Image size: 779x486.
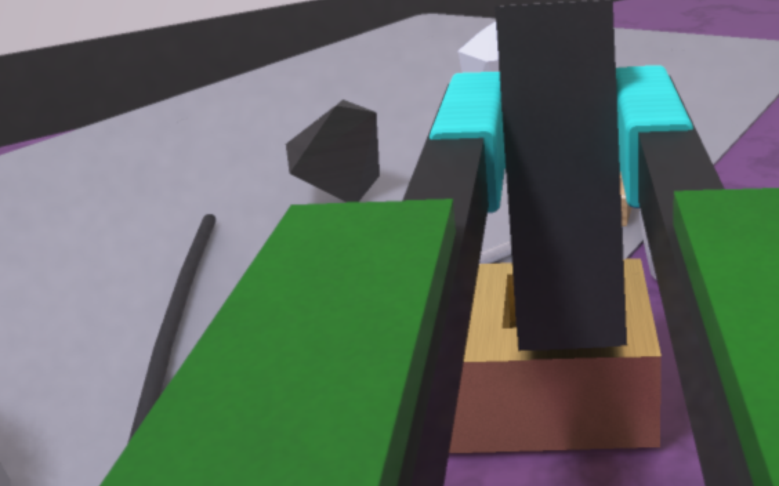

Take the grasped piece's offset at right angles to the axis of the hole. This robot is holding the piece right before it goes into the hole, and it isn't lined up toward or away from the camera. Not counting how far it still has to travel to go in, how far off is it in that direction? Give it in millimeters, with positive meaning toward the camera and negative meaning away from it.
+19.2 mm

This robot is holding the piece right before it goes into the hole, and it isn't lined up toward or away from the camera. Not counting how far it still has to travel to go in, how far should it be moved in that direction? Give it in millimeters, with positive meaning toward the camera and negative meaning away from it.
-19.2 mm

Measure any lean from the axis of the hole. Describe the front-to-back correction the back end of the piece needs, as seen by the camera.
Leaning toward the camera

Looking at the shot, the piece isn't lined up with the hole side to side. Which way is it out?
Right

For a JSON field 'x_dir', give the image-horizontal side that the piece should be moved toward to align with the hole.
left

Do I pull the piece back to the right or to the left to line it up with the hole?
left
